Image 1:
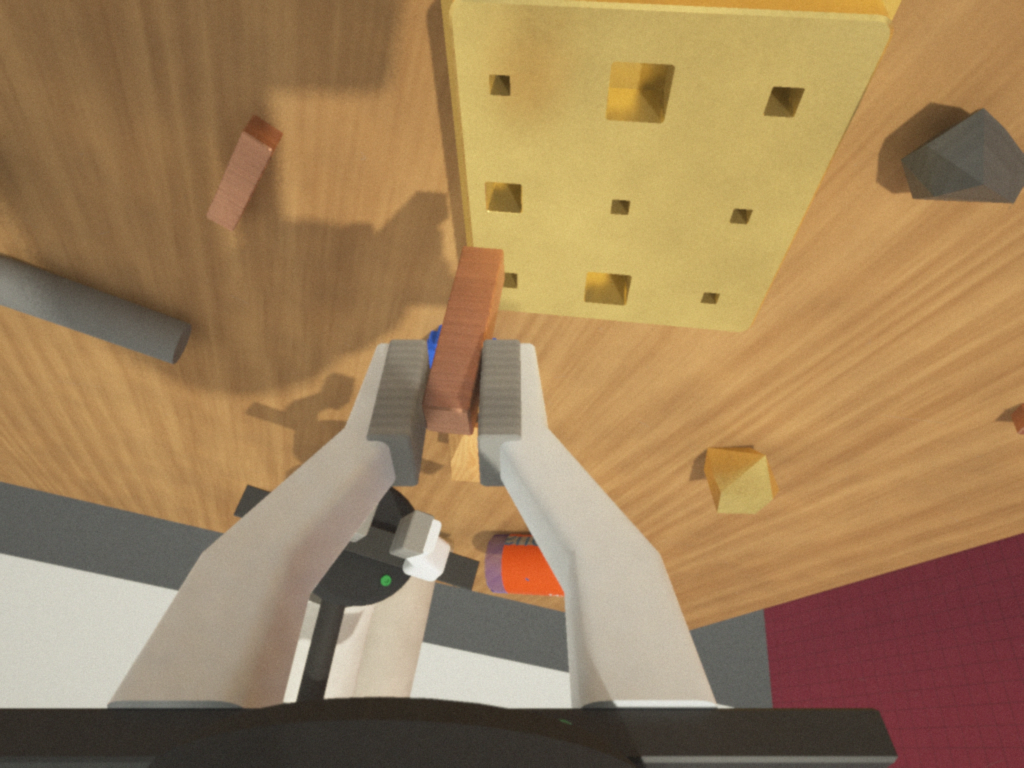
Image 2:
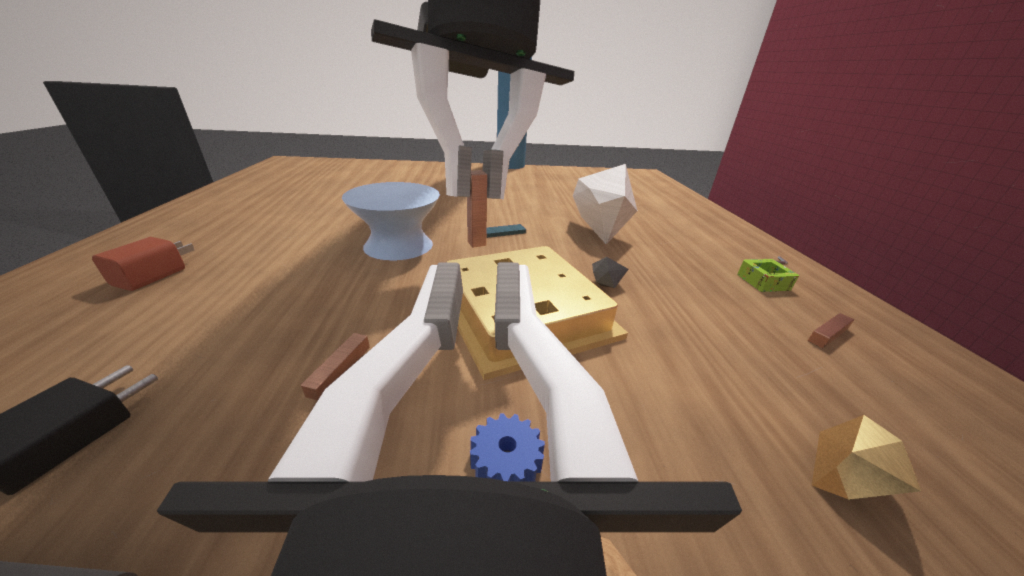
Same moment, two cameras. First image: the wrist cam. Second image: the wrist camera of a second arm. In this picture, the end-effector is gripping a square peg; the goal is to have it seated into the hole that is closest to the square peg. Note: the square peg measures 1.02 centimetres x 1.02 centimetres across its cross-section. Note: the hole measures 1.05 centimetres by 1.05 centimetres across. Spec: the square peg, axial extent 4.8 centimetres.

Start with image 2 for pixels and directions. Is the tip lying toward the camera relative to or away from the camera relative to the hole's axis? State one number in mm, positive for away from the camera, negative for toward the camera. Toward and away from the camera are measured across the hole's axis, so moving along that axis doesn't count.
+6.6
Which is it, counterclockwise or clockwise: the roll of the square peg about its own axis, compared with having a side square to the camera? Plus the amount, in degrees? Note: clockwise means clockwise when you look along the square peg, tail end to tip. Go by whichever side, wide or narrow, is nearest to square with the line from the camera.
Can't tell exactly from this view: somewhere between 16° counterclockwise and 47° counterclockwise. I'd look again from closer, or from another side.
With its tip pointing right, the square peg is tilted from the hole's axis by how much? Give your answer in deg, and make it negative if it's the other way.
0
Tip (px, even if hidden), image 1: [484, 261]
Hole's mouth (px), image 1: [503, 198]
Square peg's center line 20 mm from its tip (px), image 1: [470, 321]
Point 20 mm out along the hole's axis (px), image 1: [493, 245]
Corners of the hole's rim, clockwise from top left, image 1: [485, 182], [521, 184], [521, 214], [487, 211]
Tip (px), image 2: [476, 244]
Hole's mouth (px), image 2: [480, 291]
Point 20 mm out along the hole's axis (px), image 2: [480, 266]
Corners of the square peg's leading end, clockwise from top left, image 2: [468, 242], [480, 240], [485, 246], [472, 247]
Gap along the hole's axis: 33.5 mm
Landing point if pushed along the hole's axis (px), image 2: [476, 286]
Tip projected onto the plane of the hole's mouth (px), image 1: [503, 178]
